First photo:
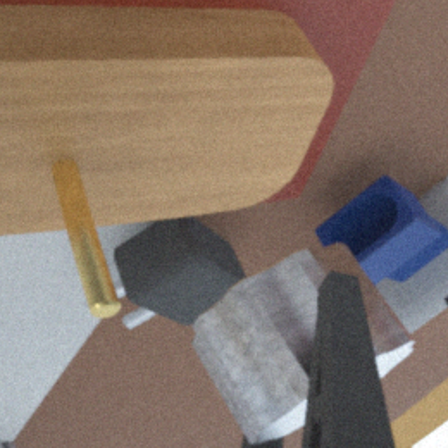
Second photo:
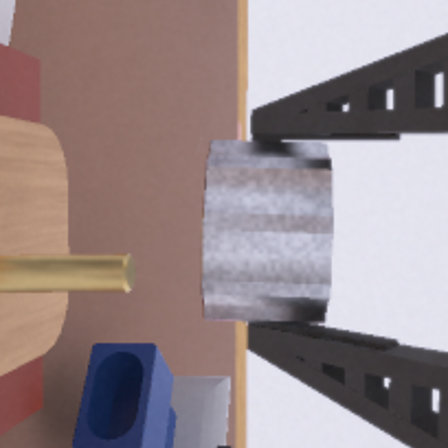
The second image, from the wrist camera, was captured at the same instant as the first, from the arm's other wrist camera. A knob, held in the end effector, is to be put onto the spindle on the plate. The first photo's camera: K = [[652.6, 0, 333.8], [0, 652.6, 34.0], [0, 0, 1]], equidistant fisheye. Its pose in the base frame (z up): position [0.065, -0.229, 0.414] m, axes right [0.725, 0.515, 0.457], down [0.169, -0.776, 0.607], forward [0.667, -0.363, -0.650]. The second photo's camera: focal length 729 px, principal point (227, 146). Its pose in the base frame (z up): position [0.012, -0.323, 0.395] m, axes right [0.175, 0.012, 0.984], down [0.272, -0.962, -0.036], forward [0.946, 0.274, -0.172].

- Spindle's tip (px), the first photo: (106, 311)
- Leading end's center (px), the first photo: (271, 297)
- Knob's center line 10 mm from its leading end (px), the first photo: (303, 347)
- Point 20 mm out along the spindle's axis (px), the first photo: (148, 427)
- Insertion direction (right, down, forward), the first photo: [-0.46, -0.61, 0.65]
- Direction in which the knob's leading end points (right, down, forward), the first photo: [-0.54, -0.65, 0.54]
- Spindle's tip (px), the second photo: (131, 272)
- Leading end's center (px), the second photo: (208, 228)
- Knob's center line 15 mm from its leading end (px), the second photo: (298, 231)
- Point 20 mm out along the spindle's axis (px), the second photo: (280, 271)
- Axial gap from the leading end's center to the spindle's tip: 5.4 mm
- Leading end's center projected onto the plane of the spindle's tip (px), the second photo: (176, 229)
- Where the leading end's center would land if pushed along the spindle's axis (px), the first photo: (257, 270)

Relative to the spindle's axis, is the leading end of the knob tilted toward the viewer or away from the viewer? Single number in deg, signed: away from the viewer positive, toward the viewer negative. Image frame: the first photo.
-6

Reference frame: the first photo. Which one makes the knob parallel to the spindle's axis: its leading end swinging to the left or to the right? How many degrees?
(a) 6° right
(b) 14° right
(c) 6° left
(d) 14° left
a

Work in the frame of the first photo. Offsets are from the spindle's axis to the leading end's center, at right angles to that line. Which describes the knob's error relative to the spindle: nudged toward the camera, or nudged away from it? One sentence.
It's nudged away from the camera.

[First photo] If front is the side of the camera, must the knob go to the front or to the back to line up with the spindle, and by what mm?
To the front, 5.3 mm.

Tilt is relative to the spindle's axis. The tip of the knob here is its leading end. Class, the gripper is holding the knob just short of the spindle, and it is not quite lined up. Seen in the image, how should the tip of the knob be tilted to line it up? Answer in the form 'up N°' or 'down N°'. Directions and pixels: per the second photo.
down 3°

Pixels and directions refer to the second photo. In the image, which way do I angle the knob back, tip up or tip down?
Tip down

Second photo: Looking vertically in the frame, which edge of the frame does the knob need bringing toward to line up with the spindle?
The bottom edge

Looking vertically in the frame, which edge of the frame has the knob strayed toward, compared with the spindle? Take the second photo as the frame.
The top edge
